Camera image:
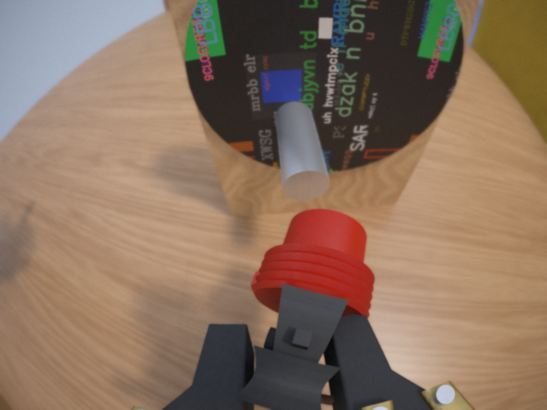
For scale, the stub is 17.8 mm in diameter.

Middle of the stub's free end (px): x=306, y=186
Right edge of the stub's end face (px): x=329, y=182
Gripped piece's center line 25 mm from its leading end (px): x=309, y=304
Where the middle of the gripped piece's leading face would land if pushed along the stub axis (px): x=318, y=186
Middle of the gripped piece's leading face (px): x=327, y=233
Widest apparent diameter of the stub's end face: 48 px
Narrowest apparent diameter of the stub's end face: 29 px
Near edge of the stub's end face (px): x=303, y=171
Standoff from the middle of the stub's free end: 20 mm

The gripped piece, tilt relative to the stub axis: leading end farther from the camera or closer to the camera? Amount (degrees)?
9° farther

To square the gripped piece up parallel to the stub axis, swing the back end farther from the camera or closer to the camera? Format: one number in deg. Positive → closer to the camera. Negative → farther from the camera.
-9
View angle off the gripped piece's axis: 57°

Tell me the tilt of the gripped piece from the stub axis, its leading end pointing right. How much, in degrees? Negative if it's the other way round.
20

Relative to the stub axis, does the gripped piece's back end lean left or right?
Left
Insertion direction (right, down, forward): [-0.06, -0.81, 0.58]
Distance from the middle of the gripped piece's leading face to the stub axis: 5 mm
